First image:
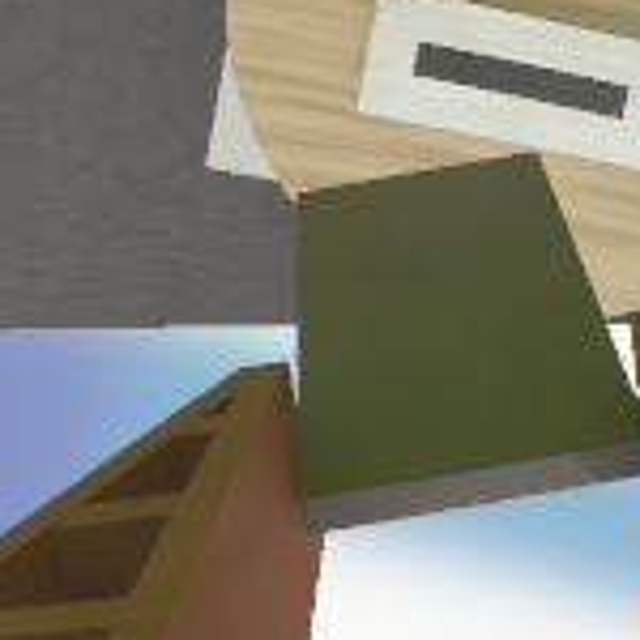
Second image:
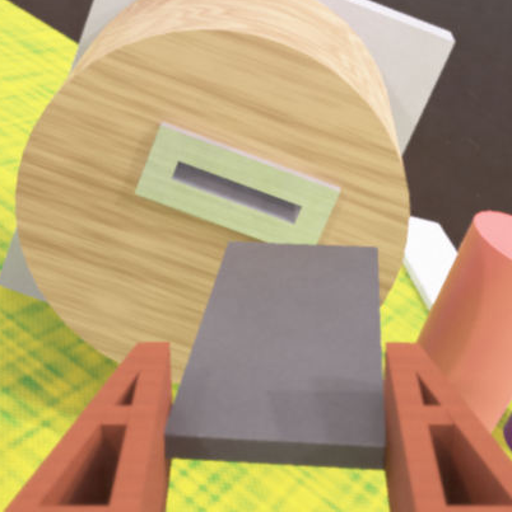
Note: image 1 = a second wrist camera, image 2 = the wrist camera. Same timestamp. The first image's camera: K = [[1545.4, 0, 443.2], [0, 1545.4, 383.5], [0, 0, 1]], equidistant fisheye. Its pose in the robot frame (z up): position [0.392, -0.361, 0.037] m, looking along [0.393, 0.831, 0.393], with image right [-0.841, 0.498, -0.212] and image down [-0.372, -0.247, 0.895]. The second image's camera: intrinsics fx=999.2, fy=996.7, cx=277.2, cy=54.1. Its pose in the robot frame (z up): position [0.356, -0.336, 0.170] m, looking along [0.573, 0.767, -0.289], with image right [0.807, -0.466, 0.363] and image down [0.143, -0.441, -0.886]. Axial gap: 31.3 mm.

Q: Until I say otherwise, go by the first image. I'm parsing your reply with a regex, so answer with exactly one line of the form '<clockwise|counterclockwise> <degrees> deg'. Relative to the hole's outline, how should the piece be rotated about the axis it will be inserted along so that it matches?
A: clockwise 21 deg

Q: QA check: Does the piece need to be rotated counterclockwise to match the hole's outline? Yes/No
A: No

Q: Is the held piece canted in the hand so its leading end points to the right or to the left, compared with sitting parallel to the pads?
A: Left
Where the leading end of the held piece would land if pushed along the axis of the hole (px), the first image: (417, 117)

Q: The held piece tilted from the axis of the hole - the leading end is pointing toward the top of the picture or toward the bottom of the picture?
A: Up

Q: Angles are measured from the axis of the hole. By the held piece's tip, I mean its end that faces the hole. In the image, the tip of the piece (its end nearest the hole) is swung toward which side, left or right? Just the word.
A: left

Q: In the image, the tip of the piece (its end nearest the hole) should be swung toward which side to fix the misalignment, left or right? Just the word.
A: right
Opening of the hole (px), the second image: (236, 192)
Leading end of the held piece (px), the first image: (418, 185)
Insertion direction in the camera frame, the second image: [0.03, -0.30, 0.95]

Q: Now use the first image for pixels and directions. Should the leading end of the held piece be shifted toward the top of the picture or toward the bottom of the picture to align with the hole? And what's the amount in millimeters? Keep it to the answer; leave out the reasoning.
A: Up, 5.1 mm
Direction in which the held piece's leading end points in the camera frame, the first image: [-0.09, -0.49, 0.87]
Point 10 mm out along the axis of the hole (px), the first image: (527, 97)
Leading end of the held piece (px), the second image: (302, 252)
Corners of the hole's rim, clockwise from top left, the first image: (419, 41), (630, 86), (622, 119), (412, 75)
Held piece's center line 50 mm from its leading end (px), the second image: (281, 398)
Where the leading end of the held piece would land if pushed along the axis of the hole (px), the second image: (303, 181)
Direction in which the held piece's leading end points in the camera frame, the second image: [0.08, -0.20, 0.98]

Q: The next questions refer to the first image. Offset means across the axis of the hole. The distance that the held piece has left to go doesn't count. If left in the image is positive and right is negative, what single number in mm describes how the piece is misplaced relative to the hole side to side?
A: +13.8 mm

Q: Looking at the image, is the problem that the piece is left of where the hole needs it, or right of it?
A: It's left of it.
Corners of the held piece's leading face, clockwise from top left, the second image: (228, 240), (377, 246), (377, 265), (228, 259)
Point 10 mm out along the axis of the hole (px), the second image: (233, 213)
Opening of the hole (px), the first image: (522, 80)

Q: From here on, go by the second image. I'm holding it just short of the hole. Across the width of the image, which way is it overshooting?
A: To the right.

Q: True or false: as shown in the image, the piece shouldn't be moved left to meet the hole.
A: False
